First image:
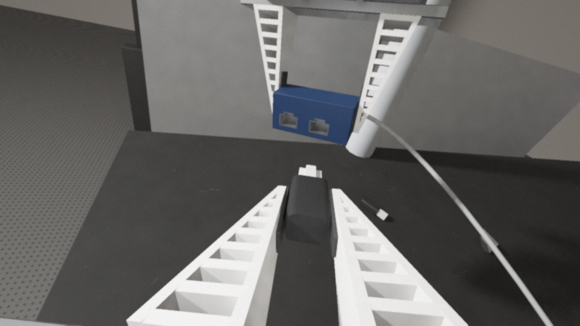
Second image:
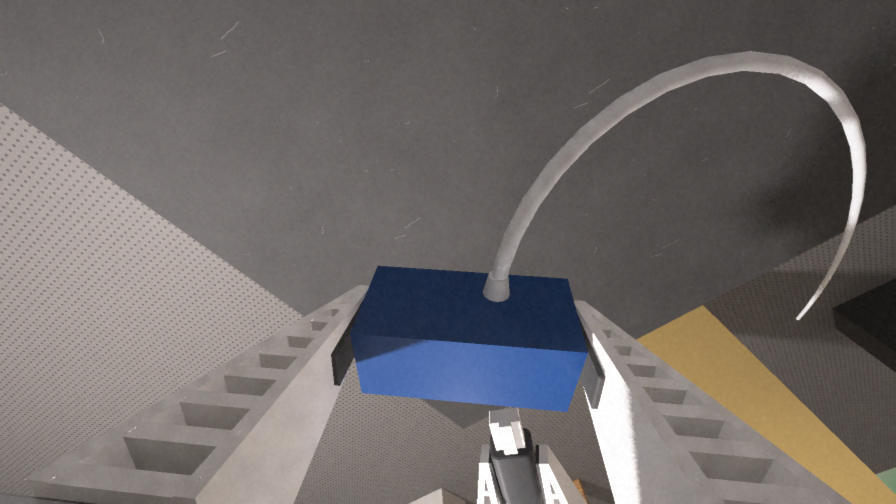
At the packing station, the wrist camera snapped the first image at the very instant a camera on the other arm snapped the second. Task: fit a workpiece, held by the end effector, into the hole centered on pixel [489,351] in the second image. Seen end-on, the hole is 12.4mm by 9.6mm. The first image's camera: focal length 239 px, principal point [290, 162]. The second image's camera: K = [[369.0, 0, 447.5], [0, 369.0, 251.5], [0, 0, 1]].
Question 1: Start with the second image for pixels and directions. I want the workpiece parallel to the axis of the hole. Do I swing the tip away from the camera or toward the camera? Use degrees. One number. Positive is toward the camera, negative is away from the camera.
8
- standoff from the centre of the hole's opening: 44 mm
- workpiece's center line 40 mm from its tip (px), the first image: [307, 219]
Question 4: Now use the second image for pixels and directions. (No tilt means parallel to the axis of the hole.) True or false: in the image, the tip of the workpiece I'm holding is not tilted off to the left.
False
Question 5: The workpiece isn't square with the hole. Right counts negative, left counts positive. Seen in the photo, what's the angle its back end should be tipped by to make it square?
17°
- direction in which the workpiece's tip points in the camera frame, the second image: [-0.24, -0.89, -0.38]
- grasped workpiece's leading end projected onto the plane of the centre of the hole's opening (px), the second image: [517, 338]
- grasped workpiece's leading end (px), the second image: [503, 415]
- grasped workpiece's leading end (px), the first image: [309, 174]
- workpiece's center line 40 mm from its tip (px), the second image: [520, 482]
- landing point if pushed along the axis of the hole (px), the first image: [330, 139]
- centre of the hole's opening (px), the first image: [318, 128]
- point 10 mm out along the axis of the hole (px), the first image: [314, 134]
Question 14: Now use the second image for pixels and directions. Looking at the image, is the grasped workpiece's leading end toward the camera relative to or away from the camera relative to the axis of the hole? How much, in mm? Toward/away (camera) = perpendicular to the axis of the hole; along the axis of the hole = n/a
away, 7 mm
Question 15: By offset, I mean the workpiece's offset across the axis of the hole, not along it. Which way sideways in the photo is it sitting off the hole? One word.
right
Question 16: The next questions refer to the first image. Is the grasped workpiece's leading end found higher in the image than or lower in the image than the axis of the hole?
lower
